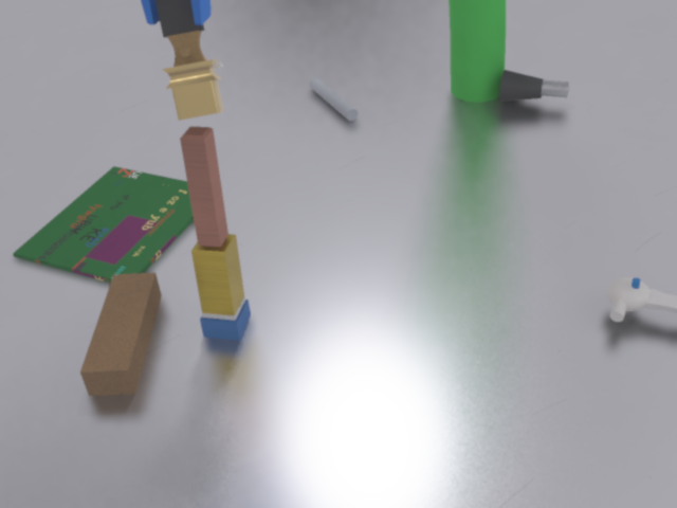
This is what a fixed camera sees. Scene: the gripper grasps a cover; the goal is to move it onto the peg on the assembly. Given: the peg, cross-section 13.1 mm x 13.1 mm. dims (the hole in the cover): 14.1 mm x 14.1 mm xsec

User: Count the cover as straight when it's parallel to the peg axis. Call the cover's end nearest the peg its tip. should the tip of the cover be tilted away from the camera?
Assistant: yes
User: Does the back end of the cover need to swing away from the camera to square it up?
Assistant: No
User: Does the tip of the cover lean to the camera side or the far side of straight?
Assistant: It leans to the camera side, by 21°.
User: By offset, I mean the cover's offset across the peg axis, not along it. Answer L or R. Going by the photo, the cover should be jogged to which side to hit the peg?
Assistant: L
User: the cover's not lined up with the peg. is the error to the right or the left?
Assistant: to the right
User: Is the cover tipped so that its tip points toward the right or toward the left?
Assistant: Its tip points toward the right.
